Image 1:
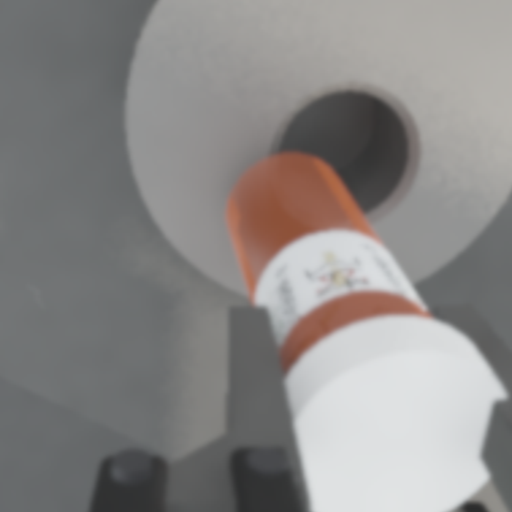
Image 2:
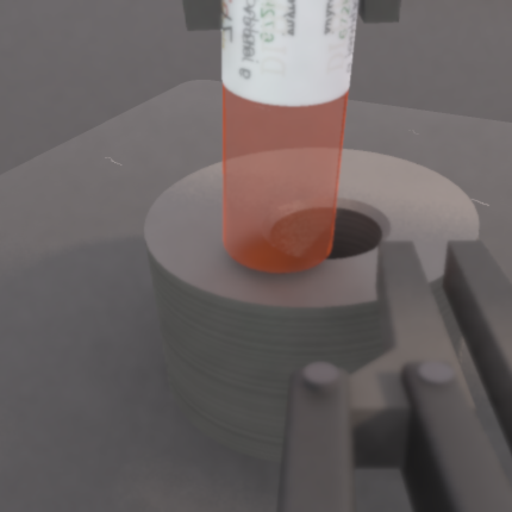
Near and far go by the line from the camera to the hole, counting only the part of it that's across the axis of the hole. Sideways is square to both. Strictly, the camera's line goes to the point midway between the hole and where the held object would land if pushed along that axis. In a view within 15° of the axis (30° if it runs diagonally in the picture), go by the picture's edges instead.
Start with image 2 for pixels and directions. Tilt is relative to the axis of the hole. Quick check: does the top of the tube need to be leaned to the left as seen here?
Yes.
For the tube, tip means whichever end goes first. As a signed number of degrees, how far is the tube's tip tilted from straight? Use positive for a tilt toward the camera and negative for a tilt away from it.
-3.7°
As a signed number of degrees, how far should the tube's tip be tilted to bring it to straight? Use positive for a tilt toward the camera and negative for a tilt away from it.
+3.7°
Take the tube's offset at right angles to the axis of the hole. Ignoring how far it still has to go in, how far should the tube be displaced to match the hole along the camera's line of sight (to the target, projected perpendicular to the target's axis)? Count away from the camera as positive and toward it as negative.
+10.9 mm
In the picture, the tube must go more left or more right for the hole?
More right
